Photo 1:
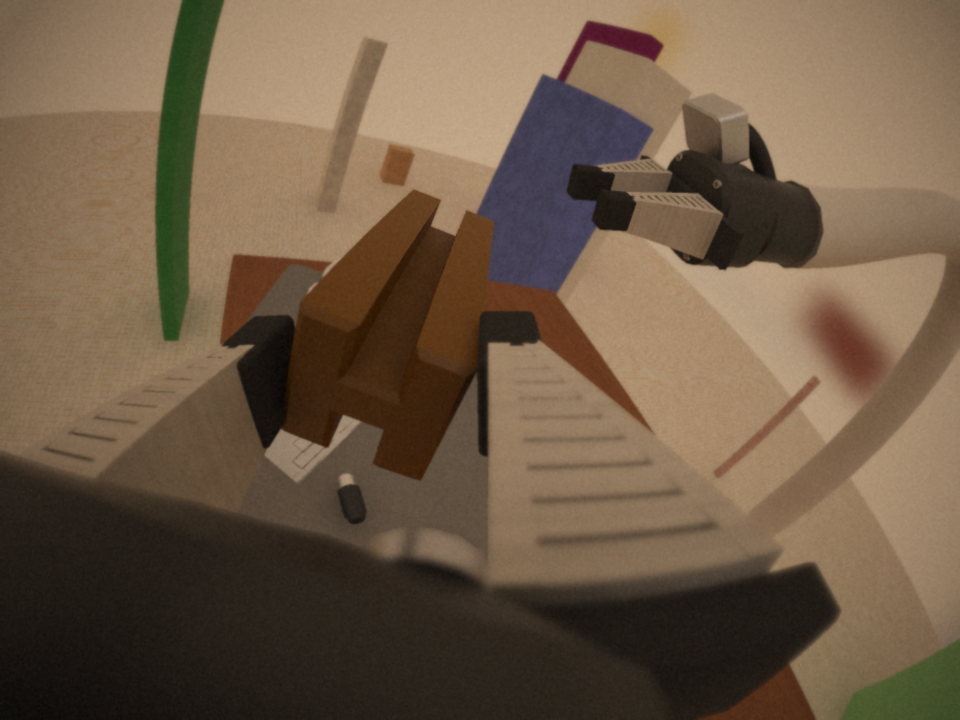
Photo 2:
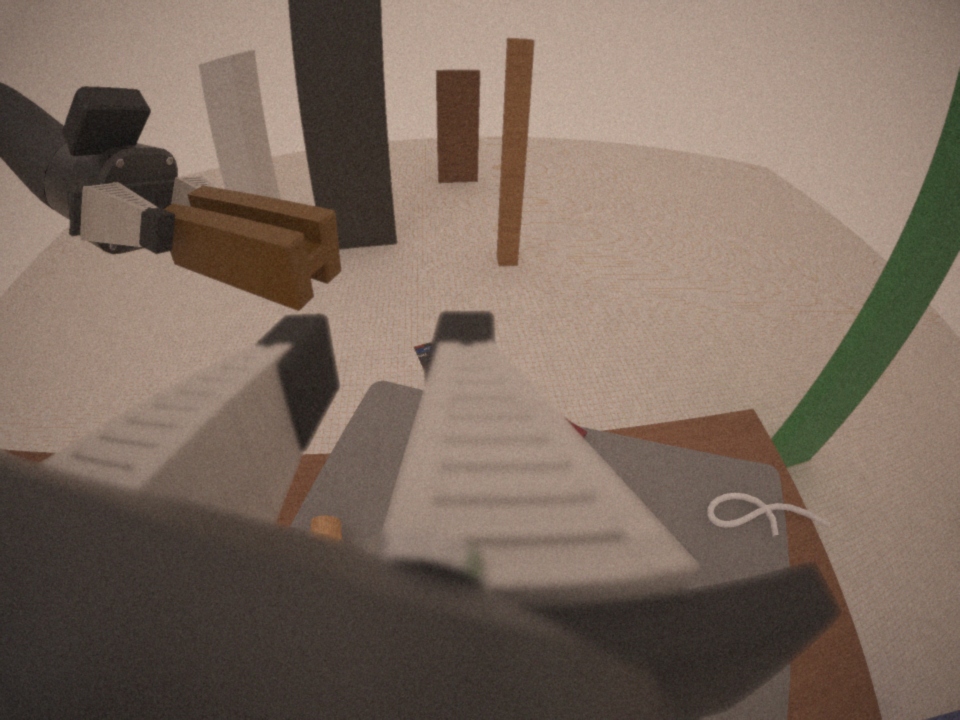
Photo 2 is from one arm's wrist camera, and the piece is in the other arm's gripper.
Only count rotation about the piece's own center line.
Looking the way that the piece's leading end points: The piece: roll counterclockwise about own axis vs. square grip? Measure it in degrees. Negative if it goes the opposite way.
-23

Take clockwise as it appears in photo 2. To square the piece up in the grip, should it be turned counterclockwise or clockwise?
clockwise
